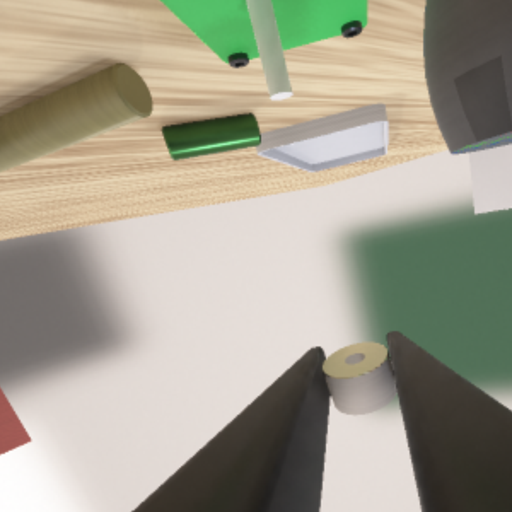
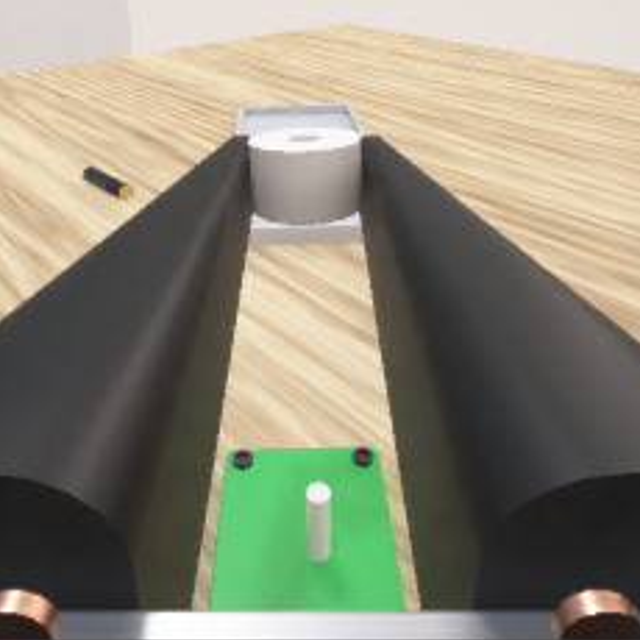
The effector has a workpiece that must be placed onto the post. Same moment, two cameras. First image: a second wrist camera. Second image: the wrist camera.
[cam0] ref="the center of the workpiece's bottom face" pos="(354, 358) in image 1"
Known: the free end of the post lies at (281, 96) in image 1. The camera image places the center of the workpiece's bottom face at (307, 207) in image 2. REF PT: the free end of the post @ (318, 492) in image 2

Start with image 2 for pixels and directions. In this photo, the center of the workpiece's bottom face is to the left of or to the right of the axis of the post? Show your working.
Leading end at (307, 207), post at (318, 492)
Gap along the axis ≈ 77.5 mm
Pushed straight on, it lands at (307, 480)
Its miss has a component of 11.4 px to the left
Scale that way ≈ 3.92 px/mm
Offset = 11.4 / 3.92 = 2.9 mm
So: left
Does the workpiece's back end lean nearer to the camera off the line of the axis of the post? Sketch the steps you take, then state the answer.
Leading end at (307, 207)
10 mm back along its center line: (305, 162)
If it were straight, that would be at (307, 163)
The difference has a component of 2.1 px further from the camera
At about 1.72 px/mm, that's 2.1 / 1.72 = 1.2 mm
Its back end leans asin(1.2 / 10) = 7° that way, so its leading end points nearer to the camera
So: no
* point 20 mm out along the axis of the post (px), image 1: (301, 178)
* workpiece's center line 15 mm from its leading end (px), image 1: (365, 394)
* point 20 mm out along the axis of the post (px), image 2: (319, 430)
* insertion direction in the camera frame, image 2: [0.00, 0.93, 0.36]
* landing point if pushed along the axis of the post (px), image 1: (294, 97)
